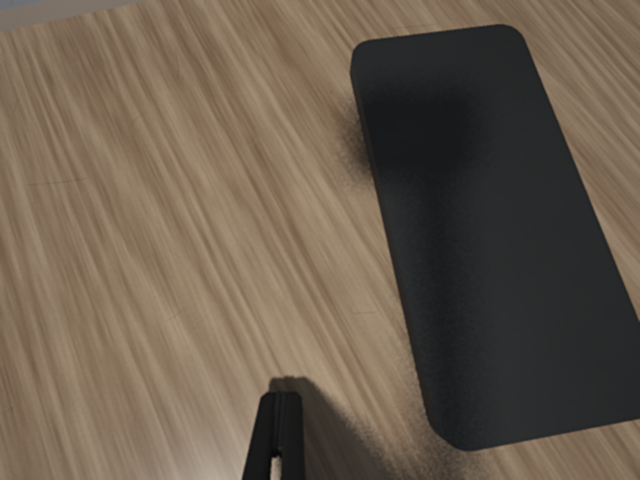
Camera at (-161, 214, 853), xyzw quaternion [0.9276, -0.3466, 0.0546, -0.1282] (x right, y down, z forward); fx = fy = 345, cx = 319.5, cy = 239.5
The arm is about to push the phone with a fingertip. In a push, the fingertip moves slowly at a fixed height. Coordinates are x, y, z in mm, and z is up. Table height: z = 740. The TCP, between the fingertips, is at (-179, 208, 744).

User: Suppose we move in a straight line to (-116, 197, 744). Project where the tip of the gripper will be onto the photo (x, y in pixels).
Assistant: (457, 282)

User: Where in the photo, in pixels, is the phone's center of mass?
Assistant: (481, 204)

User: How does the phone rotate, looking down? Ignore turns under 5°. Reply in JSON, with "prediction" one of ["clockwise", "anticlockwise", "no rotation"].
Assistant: {"prediction": "anticlockwise"}

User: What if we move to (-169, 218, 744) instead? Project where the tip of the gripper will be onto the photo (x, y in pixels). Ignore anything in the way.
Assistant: (288, 345)

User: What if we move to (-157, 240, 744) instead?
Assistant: (274, 266)

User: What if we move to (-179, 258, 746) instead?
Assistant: (181, 268)
